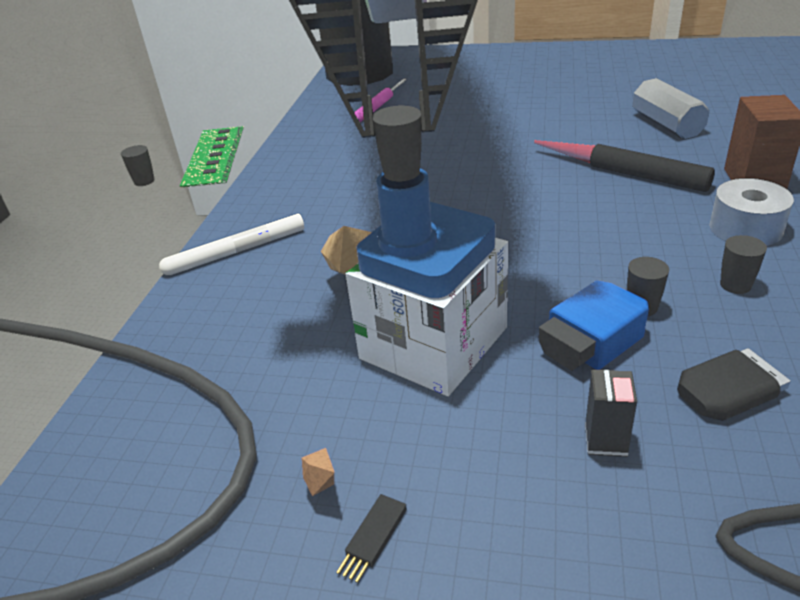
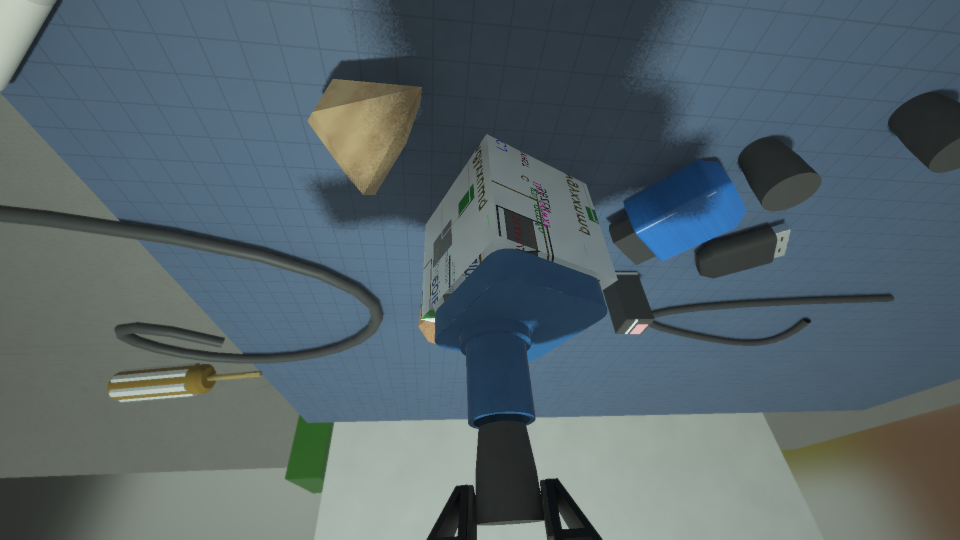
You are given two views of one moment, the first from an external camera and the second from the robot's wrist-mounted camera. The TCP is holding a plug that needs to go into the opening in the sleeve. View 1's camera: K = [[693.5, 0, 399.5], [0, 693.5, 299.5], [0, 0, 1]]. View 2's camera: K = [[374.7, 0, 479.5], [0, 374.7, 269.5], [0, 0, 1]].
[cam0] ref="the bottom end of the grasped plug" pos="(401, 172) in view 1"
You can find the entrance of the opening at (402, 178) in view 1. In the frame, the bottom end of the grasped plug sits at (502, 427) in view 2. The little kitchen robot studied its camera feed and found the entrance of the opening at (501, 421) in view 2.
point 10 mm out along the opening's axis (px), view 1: (400, 155)
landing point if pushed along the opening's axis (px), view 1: (402, 177)
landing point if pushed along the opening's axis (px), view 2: (501, 420)
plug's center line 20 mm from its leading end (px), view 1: (397, 125)
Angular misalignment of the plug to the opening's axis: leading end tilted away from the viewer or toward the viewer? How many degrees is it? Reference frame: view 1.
0°
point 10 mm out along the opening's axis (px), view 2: (504, 457)
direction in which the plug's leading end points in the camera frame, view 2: [-0.05, -0.80, 0.60]
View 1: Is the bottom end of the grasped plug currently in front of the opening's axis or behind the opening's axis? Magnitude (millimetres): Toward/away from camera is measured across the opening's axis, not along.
behind, 1.1 mm
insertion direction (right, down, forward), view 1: [0.08, 0.79, 0.61]
